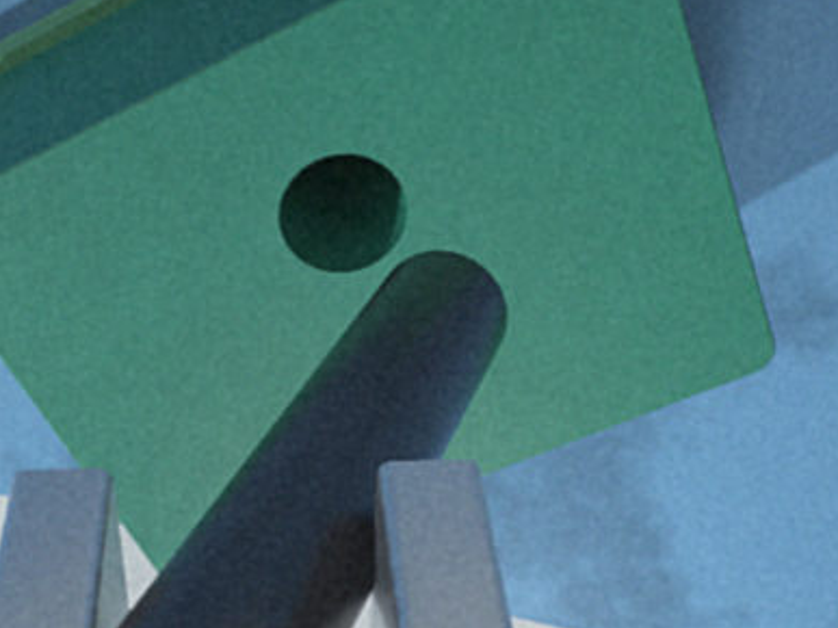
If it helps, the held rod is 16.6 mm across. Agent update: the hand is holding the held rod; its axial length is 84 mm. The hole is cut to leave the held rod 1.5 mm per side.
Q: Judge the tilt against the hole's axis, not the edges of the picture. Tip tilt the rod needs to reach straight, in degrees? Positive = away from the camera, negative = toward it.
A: -12°

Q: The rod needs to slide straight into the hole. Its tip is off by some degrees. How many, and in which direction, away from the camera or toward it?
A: 12 degrees, away from the camera.

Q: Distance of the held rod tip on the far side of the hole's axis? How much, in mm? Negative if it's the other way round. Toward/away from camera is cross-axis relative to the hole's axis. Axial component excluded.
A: -5.9

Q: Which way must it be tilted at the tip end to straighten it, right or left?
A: left

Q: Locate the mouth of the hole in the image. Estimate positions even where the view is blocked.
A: (342, 215)

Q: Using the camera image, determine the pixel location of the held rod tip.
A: (441, 315)

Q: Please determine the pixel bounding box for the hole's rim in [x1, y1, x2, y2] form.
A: [278, 153, 407, 273]

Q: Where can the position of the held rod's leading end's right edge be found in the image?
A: (507, 310)

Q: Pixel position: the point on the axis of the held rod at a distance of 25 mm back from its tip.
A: (387, 399)

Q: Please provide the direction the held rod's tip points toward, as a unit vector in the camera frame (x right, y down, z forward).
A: [0.35, -0.53, 0.77]

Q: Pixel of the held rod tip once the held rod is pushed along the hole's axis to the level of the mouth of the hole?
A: (410, 164)

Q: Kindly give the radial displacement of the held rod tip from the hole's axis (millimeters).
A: 12.5
